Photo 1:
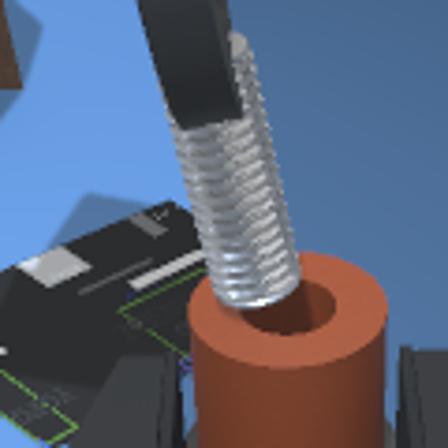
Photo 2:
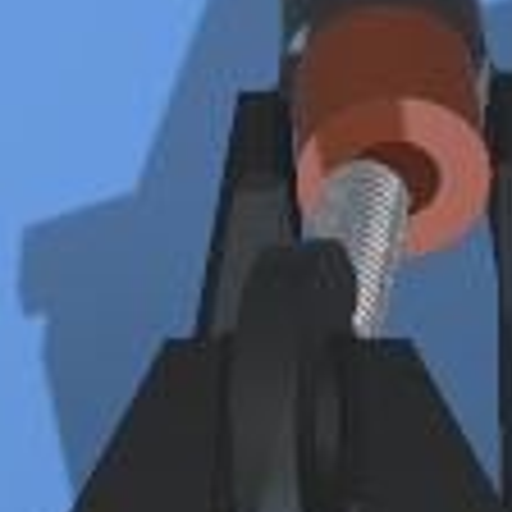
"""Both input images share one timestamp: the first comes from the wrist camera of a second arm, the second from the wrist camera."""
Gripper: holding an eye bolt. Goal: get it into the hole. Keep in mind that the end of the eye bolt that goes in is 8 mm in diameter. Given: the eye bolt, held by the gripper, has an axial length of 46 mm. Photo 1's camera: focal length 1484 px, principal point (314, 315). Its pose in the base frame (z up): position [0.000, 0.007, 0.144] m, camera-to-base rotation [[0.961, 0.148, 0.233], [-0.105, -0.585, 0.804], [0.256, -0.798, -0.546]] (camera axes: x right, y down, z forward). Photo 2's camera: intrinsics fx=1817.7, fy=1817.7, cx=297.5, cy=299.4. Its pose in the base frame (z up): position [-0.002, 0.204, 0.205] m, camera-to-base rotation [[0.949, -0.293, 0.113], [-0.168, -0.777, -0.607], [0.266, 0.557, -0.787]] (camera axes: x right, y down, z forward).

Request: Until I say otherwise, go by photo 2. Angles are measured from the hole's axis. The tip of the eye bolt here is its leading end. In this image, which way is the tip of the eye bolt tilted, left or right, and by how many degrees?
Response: Right, 9.8 degrees

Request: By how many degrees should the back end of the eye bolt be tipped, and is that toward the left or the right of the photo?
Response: 9.8°, toward the right.

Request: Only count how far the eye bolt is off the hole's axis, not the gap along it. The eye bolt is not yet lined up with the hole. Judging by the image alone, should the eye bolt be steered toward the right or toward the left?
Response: Toward the right

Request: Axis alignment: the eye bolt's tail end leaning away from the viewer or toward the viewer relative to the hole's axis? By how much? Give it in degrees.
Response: toward, 1.3°

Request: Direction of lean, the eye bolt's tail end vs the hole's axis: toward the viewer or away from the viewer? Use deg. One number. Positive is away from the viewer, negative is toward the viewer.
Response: -1.3
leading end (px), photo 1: (257, 284)
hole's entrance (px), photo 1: (288, 306)
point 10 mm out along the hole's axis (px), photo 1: (285, 208)
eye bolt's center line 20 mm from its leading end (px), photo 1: (207, 76)
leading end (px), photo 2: (365, 195)
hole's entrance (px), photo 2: (393, 180)
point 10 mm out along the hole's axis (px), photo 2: (398, 246)
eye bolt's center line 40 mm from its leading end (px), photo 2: (288, 507)
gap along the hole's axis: 2.3 mm
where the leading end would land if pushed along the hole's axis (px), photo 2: (364, 181)
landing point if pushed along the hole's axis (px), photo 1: (258, 305)
